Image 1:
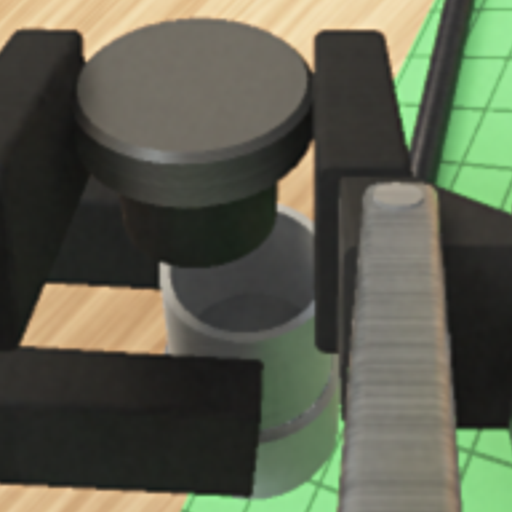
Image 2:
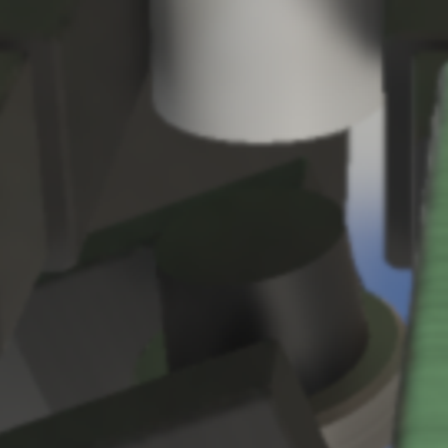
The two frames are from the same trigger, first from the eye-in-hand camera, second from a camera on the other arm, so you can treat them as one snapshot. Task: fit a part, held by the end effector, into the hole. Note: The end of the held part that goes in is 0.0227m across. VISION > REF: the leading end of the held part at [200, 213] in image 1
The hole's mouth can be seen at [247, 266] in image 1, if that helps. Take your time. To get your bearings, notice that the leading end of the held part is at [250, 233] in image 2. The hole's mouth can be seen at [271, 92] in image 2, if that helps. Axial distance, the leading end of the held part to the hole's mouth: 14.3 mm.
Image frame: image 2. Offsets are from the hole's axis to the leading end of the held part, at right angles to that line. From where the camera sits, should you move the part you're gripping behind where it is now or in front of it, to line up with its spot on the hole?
Behind

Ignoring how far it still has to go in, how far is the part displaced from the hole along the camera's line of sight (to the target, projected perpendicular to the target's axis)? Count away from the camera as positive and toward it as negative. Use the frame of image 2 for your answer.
-5.8 mm

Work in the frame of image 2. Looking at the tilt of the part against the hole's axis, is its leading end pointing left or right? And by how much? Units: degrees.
7 degrees left

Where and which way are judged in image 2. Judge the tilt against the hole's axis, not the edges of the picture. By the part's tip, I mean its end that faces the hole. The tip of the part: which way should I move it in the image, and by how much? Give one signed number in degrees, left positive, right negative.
-7°
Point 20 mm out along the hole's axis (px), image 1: [243, 174]
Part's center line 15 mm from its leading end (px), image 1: [195, 128]
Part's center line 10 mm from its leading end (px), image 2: [263, 313]
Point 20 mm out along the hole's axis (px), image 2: [275, 252]
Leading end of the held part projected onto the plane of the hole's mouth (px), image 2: [247, 113]
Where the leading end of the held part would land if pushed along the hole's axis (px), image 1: [206, 277]

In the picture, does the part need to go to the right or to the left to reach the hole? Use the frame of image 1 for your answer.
It needs to go to the right.

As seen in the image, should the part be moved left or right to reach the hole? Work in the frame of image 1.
Right

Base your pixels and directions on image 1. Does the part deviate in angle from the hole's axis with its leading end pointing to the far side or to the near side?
Near side
